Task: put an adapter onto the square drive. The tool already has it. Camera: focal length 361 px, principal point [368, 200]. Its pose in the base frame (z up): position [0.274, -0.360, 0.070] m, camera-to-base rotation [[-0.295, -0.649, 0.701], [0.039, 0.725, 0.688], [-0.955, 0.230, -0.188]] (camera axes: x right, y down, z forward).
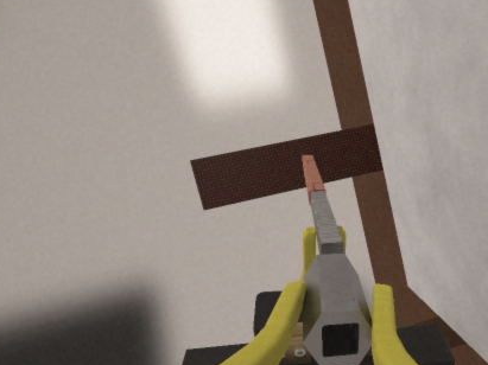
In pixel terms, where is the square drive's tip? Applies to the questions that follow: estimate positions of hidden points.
[332, 253]
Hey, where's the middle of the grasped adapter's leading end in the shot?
[330, 275]
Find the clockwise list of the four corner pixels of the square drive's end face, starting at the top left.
[320, 243], [343, 242], [343, 262], [321, 264]
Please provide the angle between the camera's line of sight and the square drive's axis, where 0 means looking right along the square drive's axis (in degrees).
24°
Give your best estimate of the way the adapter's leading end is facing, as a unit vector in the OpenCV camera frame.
[-0.17, -0.27, 0.95]
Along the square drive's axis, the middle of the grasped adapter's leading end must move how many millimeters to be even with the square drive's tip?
11.8 mm
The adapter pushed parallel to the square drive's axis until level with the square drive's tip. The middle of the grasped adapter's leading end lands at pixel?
[326, 256]
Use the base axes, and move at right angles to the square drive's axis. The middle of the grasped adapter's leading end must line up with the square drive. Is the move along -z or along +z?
-z
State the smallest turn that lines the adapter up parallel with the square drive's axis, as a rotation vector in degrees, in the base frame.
[1, -2, 0]
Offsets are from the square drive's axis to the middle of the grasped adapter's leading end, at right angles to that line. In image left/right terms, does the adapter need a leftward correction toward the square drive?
No
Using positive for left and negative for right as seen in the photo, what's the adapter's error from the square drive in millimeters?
+1.8 mm
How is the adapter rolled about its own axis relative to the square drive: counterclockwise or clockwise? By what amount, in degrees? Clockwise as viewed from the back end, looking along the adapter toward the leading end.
0°
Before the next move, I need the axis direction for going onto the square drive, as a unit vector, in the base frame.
[0.89, 0.45, -0.05]
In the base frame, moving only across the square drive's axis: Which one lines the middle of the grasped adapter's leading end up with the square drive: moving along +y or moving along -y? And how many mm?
-y, 0.4 mm
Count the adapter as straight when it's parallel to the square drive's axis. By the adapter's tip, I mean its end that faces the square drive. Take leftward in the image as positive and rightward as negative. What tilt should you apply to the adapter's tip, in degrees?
2°
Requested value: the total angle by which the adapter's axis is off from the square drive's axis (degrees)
2°
